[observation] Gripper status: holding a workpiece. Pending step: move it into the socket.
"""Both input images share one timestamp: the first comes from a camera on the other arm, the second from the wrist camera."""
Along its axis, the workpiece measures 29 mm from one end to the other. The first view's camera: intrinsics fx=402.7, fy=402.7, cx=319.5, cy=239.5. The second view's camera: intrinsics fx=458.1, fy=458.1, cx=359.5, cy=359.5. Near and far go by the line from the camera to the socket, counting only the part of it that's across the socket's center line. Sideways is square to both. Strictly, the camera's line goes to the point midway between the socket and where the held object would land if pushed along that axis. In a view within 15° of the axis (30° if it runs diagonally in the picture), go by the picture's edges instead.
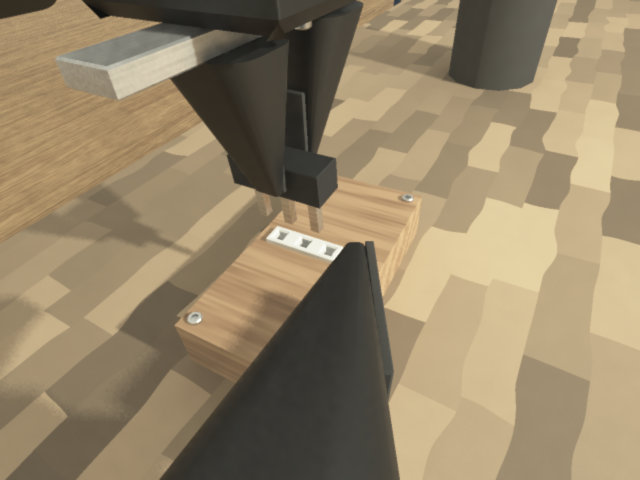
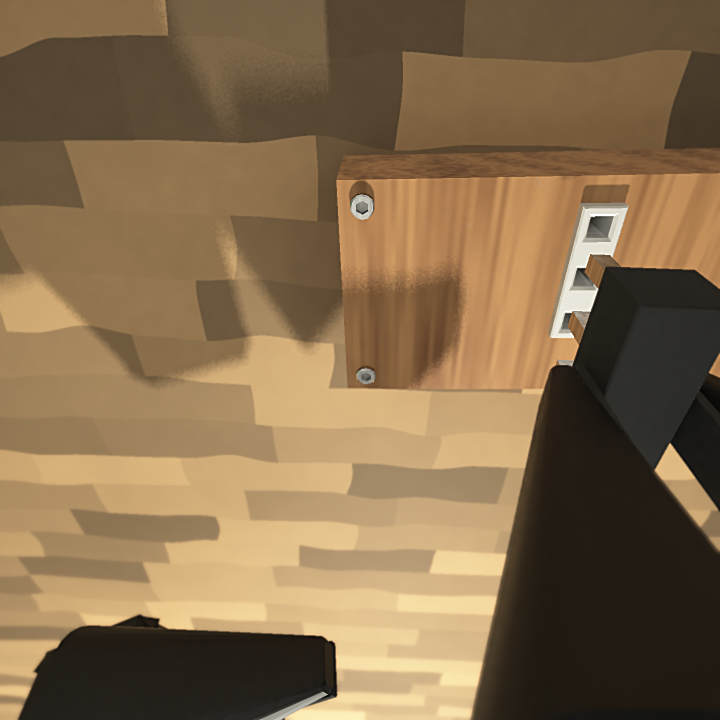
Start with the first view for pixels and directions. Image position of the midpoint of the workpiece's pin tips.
(291, 220)

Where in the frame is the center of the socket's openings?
(303, 241)

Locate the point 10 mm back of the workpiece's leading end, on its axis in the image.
(287, 200)

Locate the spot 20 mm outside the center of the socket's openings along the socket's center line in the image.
(299, 205)

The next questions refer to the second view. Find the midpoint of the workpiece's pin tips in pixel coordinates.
(579, 319)

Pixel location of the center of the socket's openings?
(586, 278)

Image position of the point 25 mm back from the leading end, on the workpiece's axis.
(629, 396)

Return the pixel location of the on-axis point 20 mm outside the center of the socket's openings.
(623, 322)

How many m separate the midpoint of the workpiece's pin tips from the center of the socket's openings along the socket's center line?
0.018 m

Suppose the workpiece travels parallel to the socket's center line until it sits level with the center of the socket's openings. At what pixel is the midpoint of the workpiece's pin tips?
(552, 280)

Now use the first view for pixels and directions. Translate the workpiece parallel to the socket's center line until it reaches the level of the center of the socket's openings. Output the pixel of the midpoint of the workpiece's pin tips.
(295, 253)

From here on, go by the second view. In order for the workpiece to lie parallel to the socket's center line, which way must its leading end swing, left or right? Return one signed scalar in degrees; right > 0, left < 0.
-1

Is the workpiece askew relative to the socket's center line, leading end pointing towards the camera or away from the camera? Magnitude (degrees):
Away, 2°

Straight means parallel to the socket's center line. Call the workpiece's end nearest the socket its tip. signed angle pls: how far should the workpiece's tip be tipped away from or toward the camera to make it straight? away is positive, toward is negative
-2°

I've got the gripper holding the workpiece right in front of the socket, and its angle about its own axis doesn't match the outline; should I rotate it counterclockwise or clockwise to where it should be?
Rotate it 2° counterclockwise.

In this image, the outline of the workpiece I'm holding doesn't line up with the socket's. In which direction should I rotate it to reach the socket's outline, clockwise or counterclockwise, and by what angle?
Counterclockwise, 2°.

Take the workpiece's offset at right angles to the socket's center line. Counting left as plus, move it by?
-6 mm

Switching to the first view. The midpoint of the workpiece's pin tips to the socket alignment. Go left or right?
Right

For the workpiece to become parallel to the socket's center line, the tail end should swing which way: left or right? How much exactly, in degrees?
Right, 2°

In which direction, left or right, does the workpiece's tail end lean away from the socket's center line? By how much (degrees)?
Left, 2°
